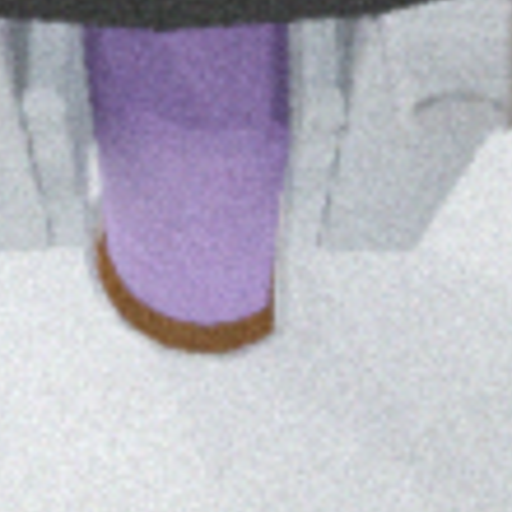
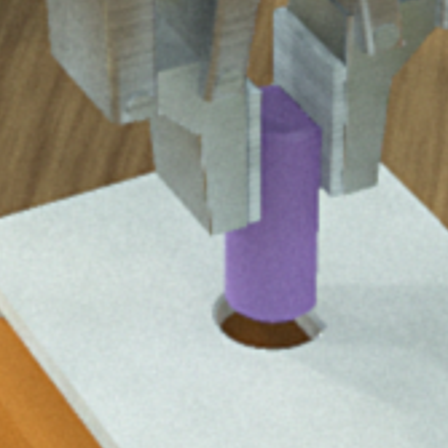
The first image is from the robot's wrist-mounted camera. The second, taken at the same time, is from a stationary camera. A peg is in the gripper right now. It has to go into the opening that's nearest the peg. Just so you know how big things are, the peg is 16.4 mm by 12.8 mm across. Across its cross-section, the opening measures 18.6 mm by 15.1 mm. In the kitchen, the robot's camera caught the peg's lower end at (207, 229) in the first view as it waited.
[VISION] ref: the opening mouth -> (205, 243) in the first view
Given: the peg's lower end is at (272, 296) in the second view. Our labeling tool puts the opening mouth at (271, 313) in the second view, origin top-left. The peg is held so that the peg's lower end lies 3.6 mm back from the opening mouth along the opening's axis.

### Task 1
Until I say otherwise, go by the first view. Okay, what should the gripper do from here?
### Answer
It's lined up and straight, so slide it straight in.
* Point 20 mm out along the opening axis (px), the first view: (206, 155)
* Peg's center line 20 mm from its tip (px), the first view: (210, 137)
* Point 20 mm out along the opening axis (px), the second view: (272, 218)
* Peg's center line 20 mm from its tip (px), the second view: (274, 200)
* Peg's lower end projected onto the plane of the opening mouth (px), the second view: (272, 313)
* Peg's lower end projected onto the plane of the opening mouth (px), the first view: (207, 243)
